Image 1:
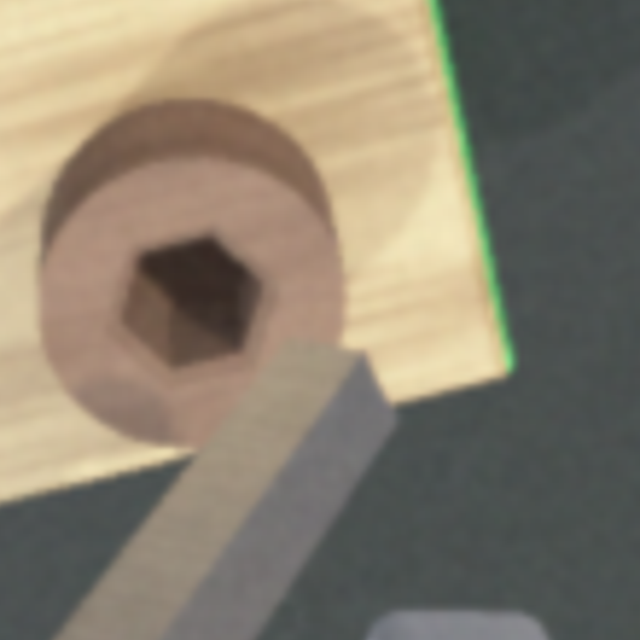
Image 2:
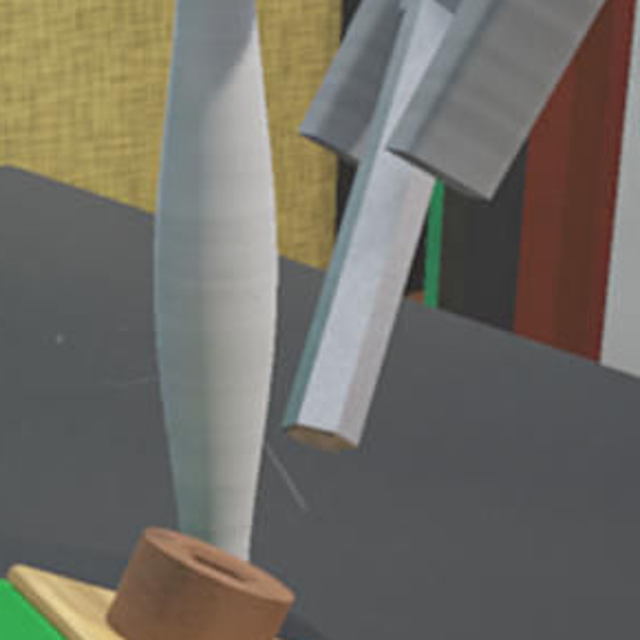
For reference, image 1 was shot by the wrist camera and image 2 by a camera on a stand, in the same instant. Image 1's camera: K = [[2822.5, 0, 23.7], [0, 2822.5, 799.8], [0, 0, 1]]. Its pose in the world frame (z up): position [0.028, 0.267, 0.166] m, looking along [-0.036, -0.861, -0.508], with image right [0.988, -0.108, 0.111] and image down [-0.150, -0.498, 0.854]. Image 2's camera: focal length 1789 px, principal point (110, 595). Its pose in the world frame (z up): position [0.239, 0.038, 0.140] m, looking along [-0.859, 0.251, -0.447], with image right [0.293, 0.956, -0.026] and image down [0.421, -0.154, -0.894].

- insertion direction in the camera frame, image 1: [0.02, -0.53, 0.85]
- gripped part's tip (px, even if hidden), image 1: (325, 403)
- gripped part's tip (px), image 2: (317, 440)

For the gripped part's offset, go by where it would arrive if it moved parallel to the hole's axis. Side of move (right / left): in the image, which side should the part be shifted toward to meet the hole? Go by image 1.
Left
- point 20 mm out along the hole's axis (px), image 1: (200, 427)

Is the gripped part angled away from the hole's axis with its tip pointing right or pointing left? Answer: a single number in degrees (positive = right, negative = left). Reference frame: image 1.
20

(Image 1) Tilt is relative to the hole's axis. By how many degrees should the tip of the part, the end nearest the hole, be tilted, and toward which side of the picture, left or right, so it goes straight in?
20° to the left
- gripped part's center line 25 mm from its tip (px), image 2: (371, 257)
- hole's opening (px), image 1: (192, 308)
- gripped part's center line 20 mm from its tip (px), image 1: (226, 541)

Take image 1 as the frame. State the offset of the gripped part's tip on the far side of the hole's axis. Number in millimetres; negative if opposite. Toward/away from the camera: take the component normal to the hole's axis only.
-1.0

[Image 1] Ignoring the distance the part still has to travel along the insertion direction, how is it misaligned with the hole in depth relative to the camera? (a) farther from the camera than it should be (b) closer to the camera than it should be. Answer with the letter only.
b
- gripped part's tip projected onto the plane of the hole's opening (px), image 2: (248, 587)
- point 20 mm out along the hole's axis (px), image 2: (282, 426)
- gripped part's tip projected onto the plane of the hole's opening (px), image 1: (304, 280)
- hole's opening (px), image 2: (219, 563)

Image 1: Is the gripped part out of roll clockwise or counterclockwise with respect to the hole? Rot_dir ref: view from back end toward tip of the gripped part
clockwise

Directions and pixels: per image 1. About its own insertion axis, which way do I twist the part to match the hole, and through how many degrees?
Counterclockwise, through 16 degrees.

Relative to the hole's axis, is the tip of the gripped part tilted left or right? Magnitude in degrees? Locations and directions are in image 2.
right, 8°

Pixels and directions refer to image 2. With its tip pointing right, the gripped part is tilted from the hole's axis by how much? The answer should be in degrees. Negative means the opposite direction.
8

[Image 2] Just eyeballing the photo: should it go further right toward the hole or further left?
It should go further left.

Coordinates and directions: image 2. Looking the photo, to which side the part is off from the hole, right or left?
Right
